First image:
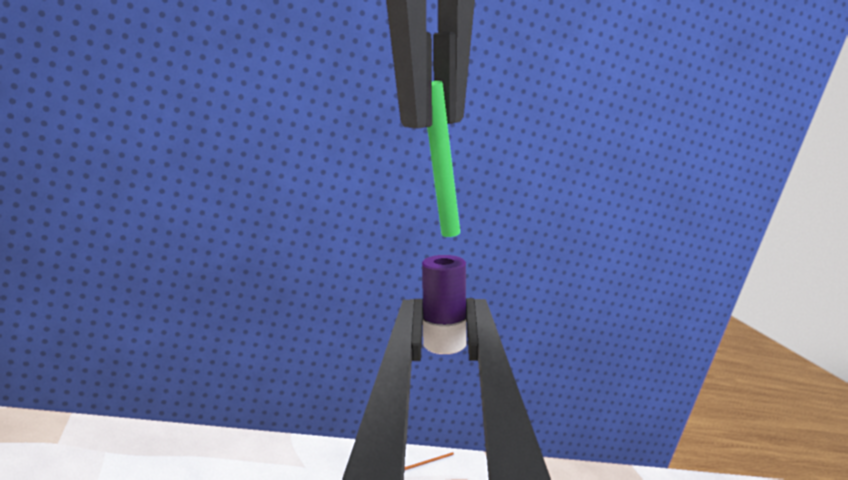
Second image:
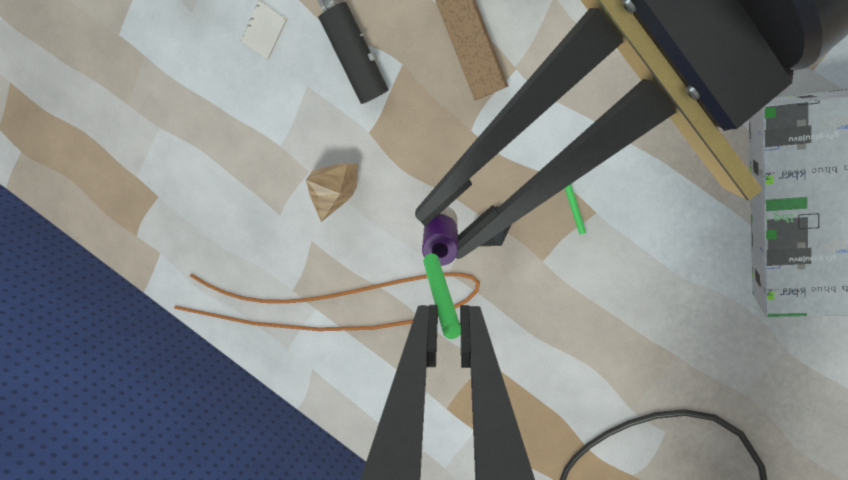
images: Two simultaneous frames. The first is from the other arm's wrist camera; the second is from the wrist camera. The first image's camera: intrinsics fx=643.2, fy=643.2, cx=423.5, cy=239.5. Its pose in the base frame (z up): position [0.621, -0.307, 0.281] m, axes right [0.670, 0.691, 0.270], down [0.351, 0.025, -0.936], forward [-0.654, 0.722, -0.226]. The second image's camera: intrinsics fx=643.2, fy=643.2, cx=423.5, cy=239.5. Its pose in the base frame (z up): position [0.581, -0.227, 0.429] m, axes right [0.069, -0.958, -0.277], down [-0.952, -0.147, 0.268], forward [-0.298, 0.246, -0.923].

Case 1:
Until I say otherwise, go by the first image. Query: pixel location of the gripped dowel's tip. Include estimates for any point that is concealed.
[450, 233]
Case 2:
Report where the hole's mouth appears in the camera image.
[443, 261]
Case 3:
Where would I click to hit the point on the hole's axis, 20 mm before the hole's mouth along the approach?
[443, 186]
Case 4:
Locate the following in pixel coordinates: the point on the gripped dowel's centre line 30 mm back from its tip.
[436, 119]
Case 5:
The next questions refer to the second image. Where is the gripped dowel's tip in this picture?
[431, 260]
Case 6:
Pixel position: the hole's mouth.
[439, 250]
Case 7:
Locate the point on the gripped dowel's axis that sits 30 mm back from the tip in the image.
[446, 312]
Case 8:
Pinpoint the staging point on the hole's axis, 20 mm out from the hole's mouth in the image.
[438, 282]
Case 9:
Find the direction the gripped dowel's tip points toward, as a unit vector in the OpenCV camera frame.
[-0.13, -0.44, 0.89]
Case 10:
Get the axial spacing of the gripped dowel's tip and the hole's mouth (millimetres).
7 mm
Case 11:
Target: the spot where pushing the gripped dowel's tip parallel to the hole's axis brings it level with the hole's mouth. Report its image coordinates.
[431, 250]
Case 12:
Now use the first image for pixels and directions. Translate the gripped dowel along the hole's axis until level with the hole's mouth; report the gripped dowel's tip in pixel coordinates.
[450, 259]
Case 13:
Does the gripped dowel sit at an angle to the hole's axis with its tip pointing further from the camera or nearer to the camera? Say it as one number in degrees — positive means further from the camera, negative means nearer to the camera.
7.4
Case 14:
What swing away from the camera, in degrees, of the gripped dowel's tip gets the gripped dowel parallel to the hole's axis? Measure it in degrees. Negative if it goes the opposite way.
-7.4
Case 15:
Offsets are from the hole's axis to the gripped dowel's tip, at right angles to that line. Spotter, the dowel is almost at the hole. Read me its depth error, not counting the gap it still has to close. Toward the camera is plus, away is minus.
-2 mm
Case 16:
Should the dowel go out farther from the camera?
No
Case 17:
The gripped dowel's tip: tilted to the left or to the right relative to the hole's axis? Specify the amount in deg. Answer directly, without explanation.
right, 6.3 degrees
